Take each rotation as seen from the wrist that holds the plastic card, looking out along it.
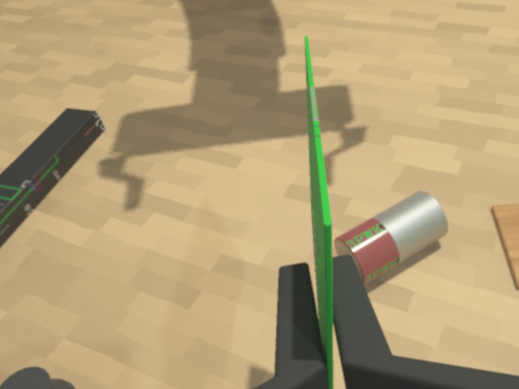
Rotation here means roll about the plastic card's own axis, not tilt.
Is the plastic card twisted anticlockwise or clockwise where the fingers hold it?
clockwise
